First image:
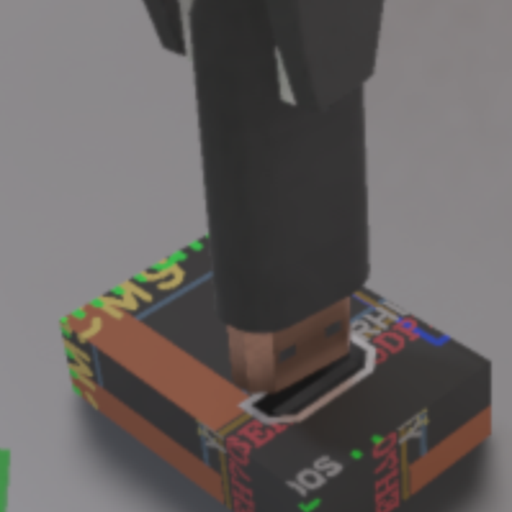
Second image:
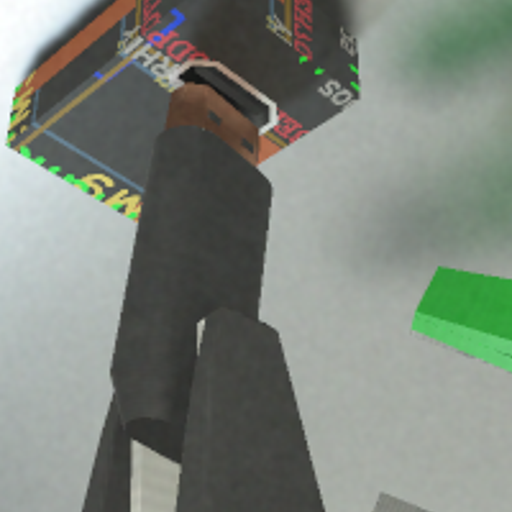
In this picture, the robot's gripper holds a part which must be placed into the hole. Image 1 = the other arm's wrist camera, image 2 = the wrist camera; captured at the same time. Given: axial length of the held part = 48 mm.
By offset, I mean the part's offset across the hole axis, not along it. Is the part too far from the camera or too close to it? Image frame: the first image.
Too far from the camera, by 1.1 mm.
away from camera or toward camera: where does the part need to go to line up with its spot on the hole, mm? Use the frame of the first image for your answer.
toward camera, 1.1 mm
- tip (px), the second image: (222, 114)
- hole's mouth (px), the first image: (315, 381)
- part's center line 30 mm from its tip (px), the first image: (283, 112)
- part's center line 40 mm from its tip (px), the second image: (182, 379)
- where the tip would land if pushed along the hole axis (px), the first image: (299, 376)
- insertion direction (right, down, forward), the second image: [0.04, -0.86, 0.50]
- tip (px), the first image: (298, 365)
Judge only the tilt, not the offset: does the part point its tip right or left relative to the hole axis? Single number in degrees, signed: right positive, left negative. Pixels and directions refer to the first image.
-1
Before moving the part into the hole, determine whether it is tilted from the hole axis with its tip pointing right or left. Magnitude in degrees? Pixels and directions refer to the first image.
left, 1°
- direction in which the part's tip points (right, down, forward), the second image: [0.12, -0.85, 0.51]
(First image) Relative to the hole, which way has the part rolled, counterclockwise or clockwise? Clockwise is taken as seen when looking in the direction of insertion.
clockwise
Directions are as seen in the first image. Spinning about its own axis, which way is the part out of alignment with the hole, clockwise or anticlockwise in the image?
It's out clockwise.
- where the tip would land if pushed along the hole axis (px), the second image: (222, 105)
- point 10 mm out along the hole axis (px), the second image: (227, 155)
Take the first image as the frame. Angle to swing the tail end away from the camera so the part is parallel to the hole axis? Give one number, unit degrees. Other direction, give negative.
-5
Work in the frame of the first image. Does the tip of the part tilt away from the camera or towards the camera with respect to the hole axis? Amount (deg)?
towards, 5°
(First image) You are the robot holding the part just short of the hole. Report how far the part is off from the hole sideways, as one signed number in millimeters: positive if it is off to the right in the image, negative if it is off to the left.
-1.7 mm
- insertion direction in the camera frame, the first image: [0.04, 0.82, 0.58]
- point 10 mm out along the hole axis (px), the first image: (309, 307)
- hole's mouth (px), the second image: (229, 96)
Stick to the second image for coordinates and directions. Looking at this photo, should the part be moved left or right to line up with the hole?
It should be moved right.
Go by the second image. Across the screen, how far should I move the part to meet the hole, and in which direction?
0.9 mm to the right
